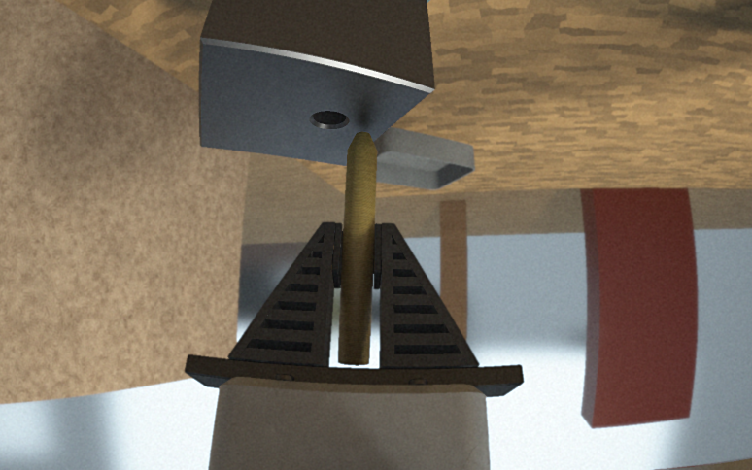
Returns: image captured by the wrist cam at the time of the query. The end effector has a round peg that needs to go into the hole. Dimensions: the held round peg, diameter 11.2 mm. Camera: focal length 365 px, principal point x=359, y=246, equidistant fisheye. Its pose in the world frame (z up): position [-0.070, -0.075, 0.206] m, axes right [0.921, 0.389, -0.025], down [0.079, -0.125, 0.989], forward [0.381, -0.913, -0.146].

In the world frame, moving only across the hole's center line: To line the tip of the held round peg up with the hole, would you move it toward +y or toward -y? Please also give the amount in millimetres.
+y, 2.6 mm
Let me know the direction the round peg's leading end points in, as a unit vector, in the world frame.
[0.01, 0.01, -1.00]
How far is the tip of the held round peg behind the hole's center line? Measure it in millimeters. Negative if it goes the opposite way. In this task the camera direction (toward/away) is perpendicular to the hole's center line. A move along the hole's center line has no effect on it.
+7.3
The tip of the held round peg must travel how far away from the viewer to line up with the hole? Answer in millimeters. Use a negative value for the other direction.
-7.3
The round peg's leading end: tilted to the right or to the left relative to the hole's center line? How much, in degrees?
right, 1°
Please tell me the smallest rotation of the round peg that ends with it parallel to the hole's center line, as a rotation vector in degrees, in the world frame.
[0, 1, 0]
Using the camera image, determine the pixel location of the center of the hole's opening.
x=329, y=120
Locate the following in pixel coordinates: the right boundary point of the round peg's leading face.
x=370, y=135
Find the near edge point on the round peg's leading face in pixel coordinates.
x=363, y=131
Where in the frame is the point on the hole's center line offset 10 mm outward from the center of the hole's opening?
x=327, y=145
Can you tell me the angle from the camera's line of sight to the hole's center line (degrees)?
62°
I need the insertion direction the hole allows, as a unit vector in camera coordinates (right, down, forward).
[0.02, -0.99, 0.15]
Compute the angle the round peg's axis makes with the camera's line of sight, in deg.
64°
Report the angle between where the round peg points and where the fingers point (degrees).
27°
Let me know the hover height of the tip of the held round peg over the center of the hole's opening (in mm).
1.8 mm
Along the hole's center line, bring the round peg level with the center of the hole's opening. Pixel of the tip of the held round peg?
x=363, y=130
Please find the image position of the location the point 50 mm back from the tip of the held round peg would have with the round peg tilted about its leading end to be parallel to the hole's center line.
x=359, y=267
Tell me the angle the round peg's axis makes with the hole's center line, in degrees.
1°
